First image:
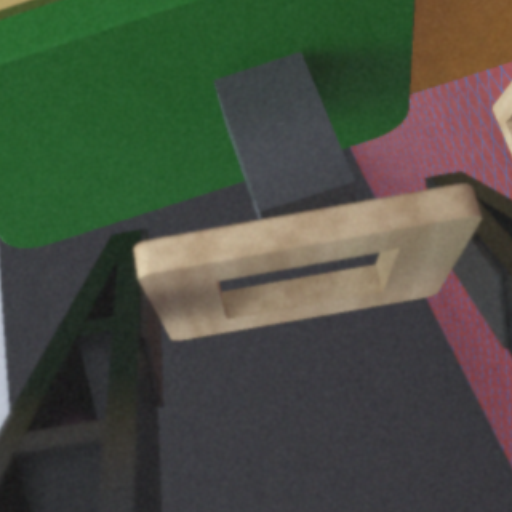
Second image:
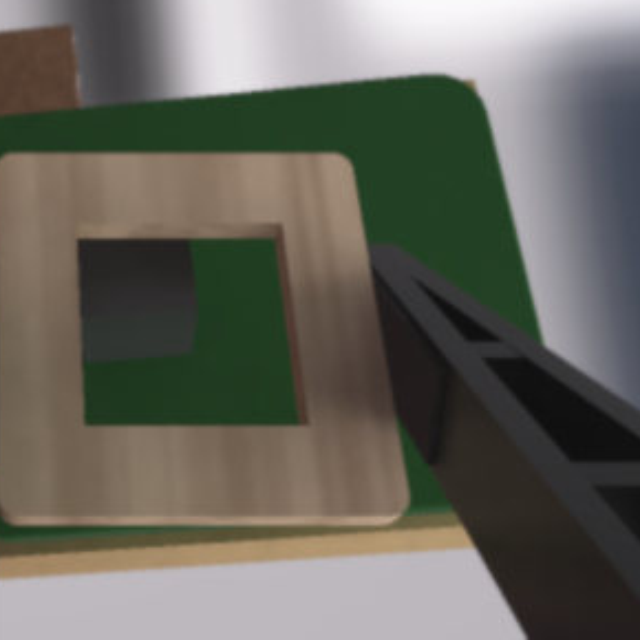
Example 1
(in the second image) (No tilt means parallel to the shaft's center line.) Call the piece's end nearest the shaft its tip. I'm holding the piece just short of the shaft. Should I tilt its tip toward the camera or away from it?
Away from the camera.
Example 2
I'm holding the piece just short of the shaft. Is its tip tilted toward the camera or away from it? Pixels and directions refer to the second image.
Toward the camera.
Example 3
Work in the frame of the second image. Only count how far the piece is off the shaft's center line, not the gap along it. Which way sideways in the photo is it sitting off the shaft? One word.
right
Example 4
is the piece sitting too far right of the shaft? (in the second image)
yes
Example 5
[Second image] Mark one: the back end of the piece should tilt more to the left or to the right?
left
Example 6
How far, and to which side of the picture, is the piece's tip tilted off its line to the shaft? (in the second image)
6.2° to the left
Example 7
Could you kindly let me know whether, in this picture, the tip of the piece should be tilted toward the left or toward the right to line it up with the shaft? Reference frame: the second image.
The tip should be tilted toward the right.
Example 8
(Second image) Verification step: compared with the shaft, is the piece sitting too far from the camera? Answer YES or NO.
NO
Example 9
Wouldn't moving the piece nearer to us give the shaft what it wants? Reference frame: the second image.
No
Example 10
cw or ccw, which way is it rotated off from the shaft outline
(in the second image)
cw
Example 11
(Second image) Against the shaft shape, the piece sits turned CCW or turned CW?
CW
